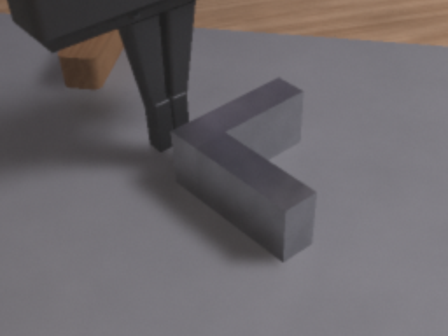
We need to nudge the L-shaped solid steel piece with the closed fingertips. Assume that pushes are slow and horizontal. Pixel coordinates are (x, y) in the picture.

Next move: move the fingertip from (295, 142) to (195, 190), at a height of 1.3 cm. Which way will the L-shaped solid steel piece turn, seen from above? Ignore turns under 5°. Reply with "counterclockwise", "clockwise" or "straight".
straight
